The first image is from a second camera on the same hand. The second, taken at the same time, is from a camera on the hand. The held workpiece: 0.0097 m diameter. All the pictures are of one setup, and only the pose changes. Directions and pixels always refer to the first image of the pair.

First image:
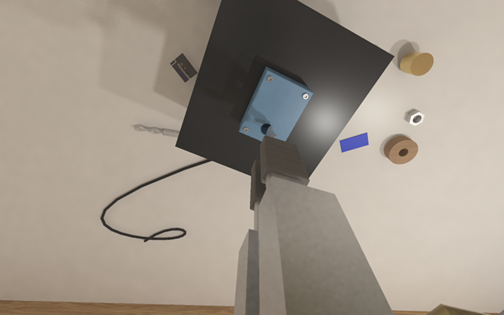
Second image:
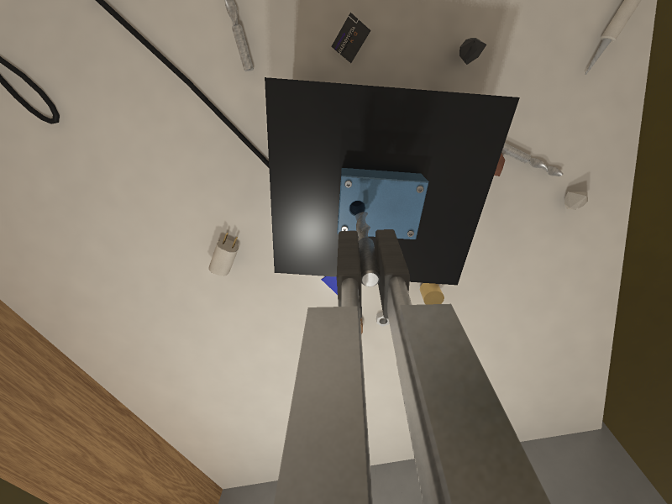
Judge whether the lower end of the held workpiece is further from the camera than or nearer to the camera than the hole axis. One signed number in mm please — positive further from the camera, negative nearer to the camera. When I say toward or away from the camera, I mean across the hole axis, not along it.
-1
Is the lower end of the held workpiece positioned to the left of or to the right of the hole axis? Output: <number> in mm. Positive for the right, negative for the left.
4
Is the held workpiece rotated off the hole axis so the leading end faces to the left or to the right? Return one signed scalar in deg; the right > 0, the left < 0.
0.0
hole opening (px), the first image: [266, 129]

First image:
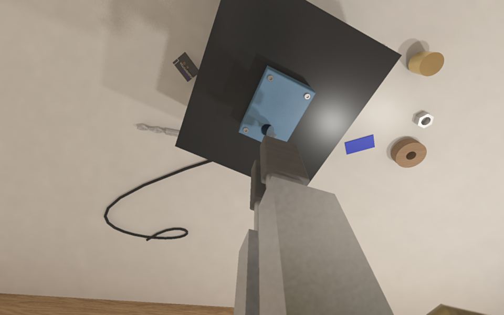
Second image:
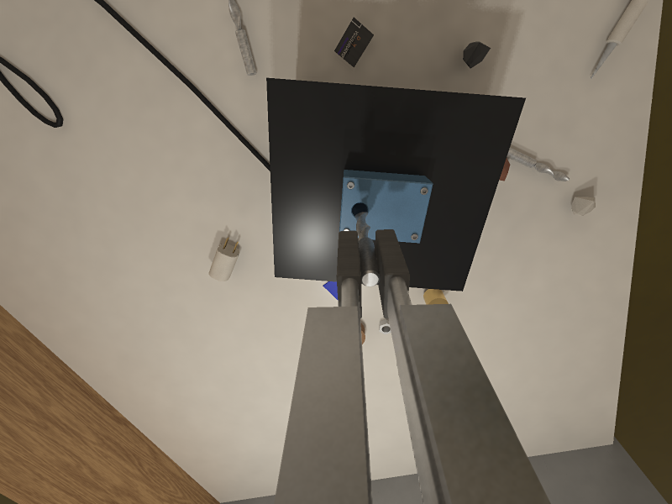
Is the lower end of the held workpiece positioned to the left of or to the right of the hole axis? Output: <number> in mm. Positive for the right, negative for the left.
4
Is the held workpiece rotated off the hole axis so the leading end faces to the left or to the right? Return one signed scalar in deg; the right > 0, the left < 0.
-1.8
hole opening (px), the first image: [267, 130]

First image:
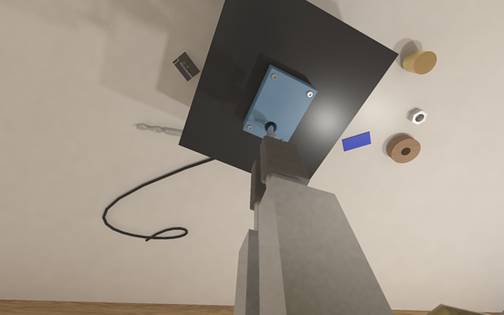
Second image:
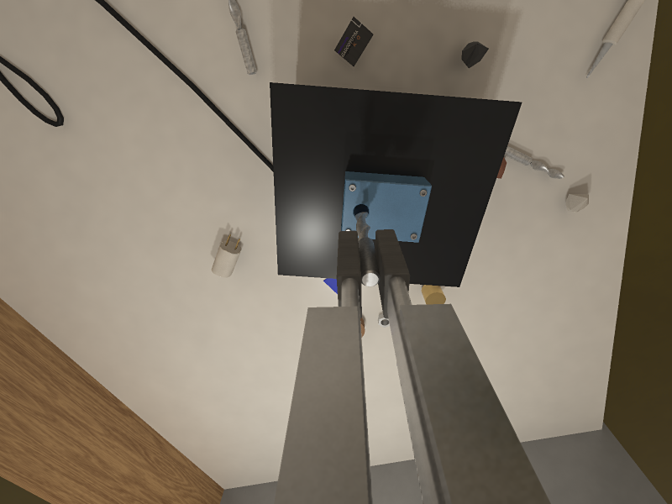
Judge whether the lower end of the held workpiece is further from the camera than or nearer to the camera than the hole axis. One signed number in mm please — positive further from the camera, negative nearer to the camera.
0
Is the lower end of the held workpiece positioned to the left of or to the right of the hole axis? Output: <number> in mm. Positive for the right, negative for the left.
0
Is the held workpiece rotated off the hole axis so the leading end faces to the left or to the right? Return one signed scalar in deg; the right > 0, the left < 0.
0.0
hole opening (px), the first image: [270, 127]
